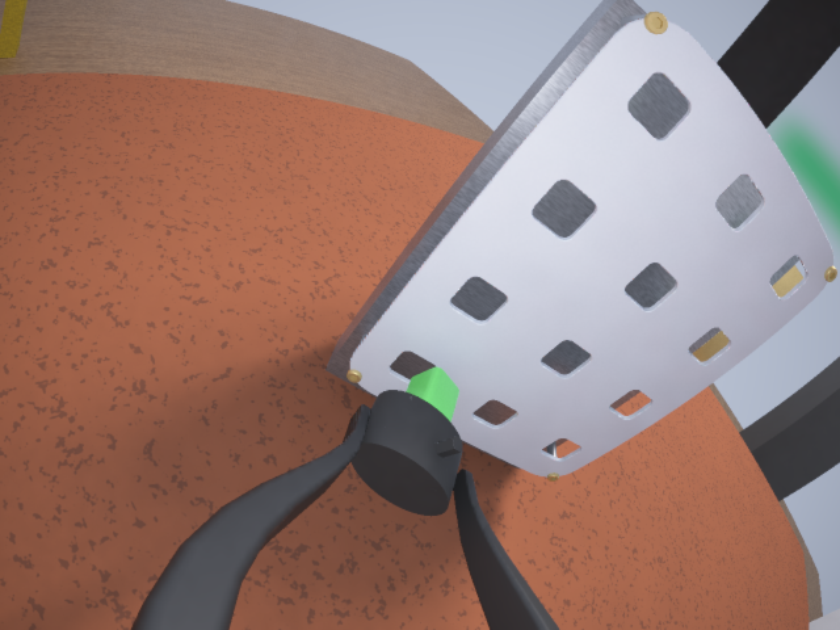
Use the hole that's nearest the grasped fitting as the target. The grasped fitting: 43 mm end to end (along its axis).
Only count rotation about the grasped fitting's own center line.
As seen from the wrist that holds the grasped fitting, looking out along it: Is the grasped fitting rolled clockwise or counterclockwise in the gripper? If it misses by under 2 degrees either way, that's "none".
Clockwise
